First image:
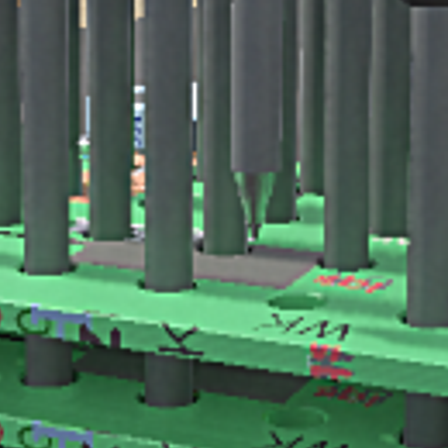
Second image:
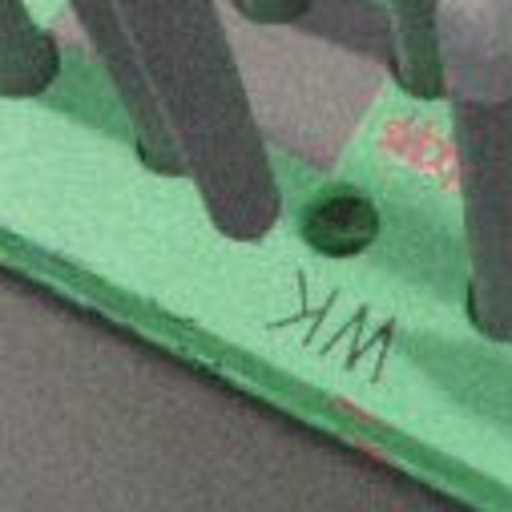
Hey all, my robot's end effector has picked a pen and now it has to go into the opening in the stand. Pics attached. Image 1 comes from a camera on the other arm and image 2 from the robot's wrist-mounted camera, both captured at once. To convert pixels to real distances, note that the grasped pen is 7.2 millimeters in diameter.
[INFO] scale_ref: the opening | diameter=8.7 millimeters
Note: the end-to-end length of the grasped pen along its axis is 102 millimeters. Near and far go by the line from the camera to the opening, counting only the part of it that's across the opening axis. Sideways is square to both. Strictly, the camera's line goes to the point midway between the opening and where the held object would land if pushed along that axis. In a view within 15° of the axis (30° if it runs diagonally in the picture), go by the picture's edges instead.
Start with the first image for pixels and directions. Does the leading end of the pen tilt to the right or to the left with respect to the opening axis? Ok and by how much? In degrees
Left, 0.4°
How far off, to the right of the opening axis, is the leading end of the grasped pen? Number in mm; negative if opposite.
-6
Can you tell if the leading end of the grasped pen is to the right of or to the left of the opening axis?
Left
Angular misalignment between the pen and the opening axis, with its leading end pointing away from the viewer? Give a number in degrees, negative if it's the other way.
-0.4
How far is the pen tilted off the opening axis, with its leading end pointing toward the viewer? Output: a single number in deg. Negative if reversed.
+0.4
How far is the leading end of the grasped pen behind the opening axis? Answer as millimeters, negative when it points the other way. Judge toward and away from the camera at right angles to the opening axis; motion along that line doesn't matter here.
-7
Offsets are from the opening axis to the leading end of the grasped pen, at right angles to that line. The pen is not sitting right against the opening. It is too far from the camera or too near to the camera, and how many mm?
Too near to the camera, by 7 mm.
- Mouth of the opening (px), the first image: [296, 300]
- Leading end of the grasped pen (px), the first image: [254, 239]
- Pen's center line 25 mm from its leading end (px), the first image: [256, 64]
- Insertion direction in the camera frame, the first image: [-0.01, 0.99, 0.16]
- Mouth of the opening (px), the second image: [339, 217]
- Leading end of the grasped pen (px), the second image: [259, 243]
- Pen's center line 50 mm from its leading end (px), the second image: [172, 23]
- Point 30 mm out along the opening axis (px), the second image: [305, 106]
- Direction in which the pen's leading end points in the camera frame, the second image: [-0.01, 0.47, 0.88]
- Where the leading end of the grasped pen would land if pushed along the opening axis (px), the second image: [274, 278]
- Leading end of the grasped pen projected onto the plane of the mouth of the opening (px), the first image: [254, 315]
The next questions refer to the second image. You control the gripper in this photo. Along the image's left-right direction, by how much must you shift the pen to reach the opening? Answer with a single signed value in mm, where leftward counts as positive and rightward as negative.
-9 mm
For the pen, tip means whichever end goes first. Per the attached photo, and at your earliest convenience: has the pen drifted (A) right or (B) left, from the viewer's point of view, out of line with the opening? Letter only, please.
B
